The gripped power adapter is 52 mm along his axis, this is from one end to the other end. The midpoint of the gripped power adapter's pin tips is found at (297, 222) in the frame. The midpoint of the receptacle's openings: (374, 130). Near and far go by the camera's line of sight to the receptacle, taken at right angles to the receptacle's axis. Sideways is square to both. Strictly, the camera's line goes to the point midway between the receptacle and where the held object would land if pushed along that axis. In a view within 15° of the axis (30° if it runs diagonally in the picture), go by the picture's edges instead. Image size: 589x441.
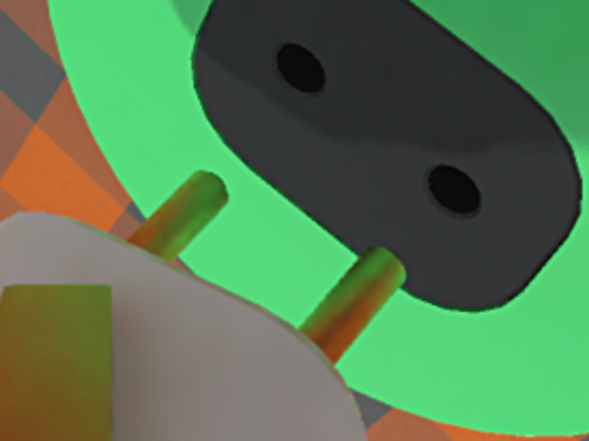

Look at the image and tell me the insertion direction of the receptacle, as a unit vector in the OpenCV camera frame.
[0.55, -0.49, 0.67]

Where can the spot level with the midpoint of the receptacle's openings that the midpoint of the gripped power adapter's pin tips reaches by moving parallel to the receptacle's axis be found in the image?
(382, 132)

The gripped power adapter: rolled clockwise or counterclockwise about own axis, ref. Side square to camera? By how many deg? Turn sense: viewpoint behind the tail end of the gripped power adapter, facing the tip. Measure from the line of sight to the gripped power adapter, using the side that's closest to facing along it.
Counterclockwise, 31°

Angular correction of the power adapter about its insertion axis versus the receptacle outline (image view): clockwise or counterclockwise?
clockwise

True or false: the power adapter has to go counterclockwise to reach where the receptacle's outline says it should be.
False.

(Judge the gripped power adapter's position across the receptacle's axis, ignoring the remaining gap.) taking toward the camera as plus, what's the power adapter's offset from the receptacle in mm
+1 mm

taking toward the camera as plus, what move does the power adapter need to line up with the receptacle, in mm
-1 mm

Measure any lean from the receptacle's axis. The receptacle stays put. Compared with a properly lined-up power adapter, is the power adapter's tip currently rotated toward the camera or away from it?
The tip is rotated 4° toward the camera.

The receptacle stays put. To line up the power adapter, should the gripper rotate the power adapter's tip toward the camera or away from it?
Rotate the tip 4° away from the camera.
